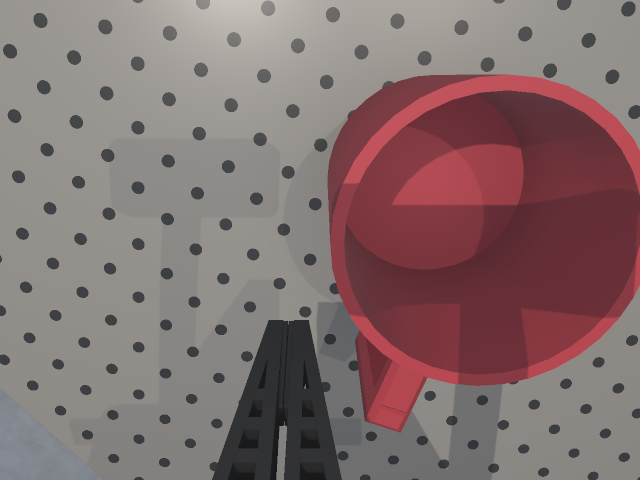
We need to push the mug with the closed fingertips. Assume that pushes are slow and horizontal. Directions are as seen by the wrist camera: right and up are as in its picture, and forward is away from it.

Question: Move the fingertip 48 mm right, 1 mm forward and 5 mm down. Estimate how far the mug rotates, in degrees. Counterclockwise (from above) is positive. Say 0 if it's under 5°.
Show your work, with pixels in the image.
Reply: The push goes from (289, 330) to (450, 346).
In the image, it goes mostly right.
The center of mass is at (440, 215). Projected to the push's height, it's at (466, 246).
The push's line passes below the center of mass.
Pushing right, below the center of mass, turns it counterclockwise.
Answer: 21
